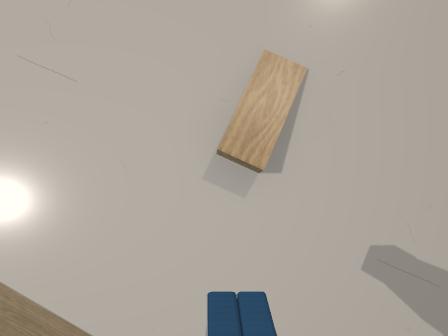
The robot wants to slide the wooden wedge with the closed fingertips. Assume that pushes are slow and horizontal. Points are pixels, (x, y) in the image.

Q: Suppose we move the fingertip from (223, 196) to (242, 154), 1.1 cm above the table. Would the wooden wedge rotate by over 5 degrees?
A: No
